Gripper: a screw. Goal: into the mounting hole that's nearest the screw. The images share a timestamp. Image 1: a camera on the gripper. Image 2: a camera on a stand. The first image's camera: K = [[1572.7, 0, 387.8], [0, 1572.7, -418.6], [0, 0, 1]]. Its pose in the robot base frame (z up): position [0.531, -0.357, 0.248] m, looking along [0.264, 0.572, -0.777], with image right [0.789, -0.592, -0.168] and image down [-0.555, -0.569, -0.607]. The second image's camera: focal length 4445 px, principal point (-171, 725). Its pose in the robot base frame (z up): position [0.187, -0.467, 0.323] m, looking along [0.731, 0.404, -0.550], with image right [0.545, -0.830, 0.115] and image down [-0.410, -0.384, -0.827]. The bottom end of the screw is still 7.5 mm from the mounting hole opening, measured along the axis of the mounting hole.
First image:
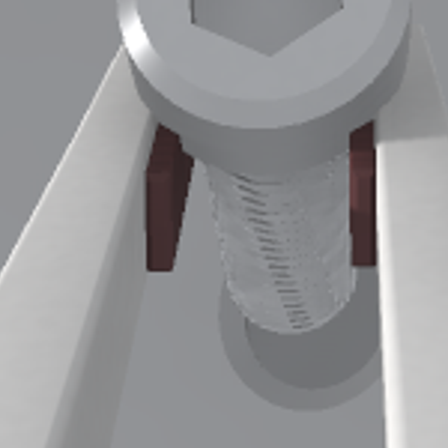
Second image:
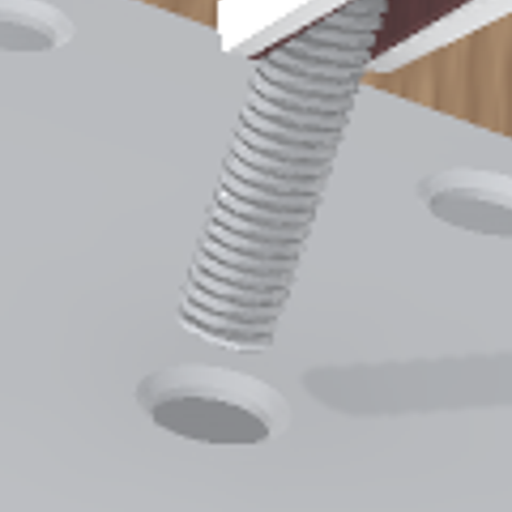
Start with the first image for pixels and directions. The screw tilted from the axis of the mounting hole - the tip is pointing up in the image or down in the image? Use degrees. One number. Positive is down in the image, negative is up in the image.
+3
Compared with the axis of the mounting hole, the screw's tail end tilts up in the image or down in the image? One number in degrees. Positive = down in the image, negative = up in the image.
-3
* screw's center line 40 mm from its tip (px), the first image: (268, 20)
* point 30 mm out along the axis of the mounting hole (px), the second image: (267, 118)
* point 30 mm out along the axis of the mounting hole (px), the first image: (214, 182)
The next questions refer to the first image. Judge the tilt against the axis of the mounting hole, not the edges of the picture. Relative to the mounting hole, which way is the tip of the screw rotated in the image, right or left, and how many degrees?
Left, 10 degrees
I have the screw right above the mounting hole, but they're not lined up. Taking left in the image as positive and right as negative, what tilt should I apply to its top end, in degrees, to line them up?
10°
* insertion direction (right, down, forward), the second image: [-0.12, 0.83, 0.55]
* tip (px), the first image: (291, 266)
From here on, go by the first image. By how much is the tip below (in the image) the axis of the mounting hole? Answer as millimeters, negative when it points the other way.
-1
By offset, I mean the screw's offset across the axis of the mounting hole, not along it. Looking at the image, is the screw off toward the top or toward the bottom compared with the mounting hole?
It's off toward the top of the image.
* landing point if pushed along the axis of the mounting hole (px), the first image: (312, 292)
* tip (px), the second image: (222, 330)
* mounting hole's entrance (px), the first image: (313, 303)
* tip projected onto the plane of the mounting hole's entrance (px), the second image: (209, 400)
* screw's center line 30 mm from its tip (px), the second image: (321, 33)
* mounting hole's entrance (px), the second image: (213, 404)
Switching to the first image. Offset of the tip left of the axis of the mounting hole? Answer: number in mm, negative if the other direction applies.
0
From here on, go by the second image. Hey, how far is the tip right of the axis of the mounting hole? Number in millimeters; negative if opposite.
0
